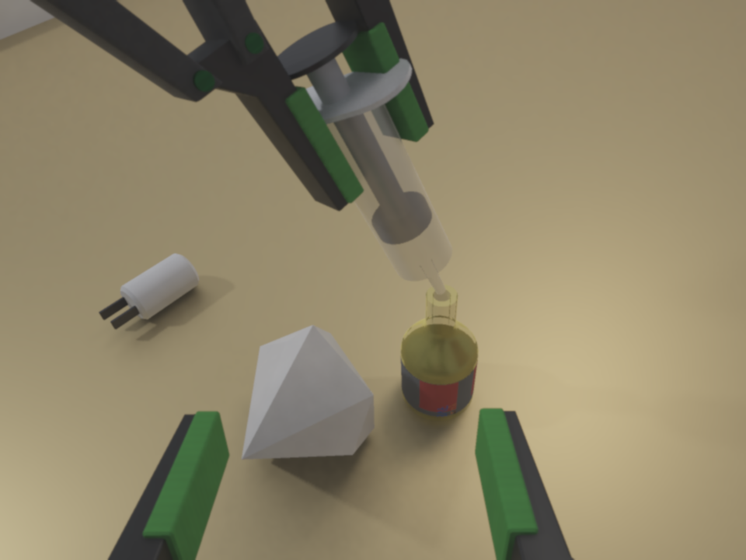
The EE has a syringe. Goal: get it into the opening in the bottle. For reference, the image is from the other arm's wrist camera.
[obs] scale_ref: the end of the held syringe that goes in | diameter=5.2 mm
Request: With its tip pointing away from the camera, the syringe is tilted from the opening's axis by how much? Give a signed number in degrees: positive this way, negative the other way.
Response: +5
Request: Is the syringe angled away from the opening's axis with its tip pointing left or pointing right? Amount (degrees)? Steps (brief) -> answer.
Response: Tip at (440, 290)
50 mm back along its center line: (392, 200)
If it were straight, that would be at (445, 187)
The difference has a component of 52.3 px left
At about 2.87 px/mm, that's 52.3 / 2.87 = 18.2 mm
Its upper end leans asin(18.2 / 50) = 21° that way, so its tip points right
So: Right, 21 deg
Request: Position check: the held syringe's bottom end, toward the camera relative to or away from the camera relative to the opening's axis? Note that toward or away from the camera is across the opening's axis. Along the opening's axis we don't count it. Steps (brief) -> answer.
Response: Tip at (440, 290), opening at (441, 295)
Gap along the axis ≈ 6.8 mm
Pushed straight in, it lands at (440, 302)
Its miss has a component of 7.0 px toward the camera
Scale that way ≈ 1.66 px/mm
Offset = 7.0 / 1.66 = 4.2 mm
So: Toward
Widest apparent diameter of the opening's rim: 18 px
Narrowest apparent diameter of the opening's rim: 13 px
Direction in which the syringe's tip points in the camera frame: [0.41, 0.65, 0.64]
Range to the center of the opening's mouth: 21.6 cm
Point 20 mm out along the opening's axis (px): (443, 259)
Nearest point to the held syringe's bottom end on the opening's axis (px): (442, 283)
